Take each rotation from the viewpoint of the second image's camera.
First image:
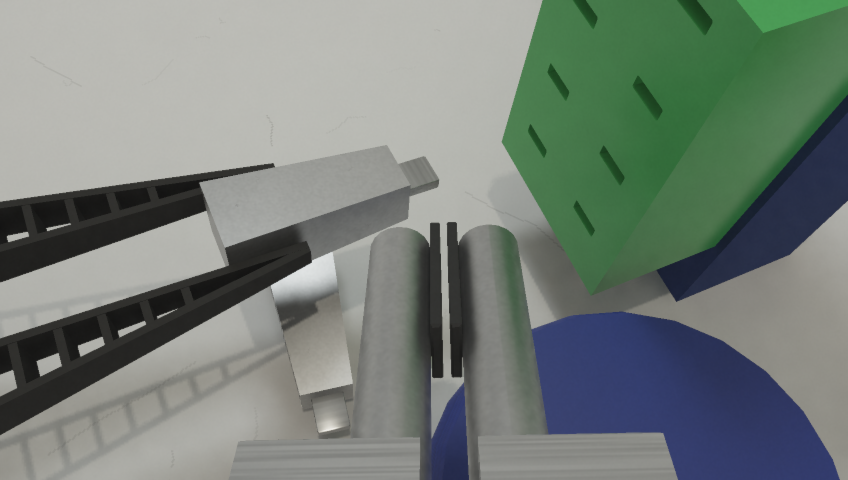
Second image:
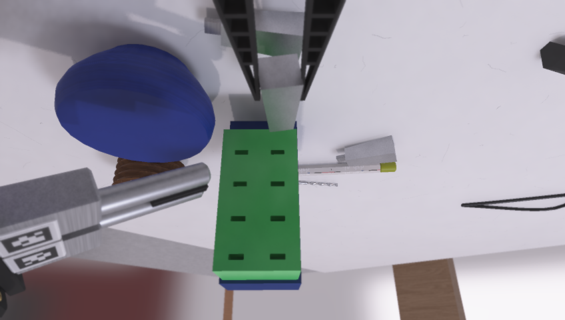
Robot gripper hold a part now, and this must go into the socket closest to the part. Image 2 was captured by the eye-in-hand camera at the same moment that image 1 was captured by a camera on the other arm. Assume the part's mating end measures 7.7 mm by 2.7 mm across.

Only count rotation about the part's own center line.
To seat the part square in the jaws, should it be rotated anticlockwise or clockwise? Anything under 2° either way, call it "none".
clockwise
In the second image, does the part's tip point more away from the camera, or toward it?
away
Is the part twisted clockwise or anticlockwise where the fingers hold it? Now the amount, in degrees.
anticlockwise, 8°
